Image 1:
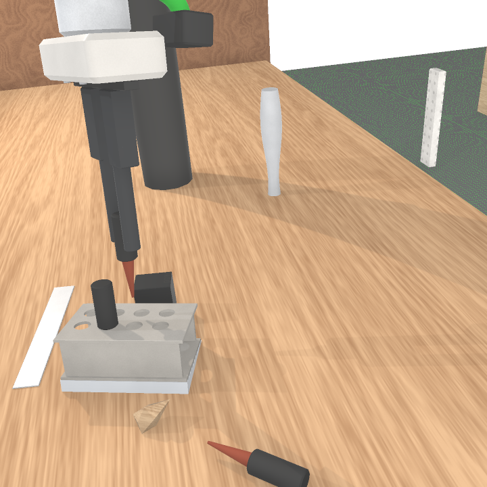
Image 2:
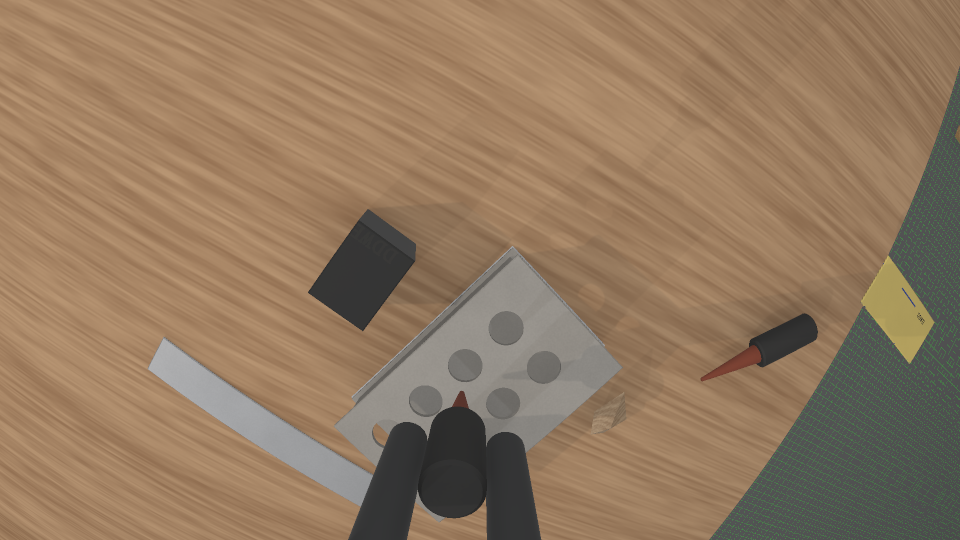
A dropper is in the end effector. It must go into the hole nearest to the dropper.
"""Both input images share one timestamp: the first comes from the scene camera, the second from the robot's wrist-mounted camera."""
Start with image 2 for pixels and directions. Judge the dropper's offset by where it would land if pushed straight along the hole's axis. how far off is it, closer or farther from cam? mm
farther, 6 mm

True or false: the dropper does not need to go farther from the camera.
True
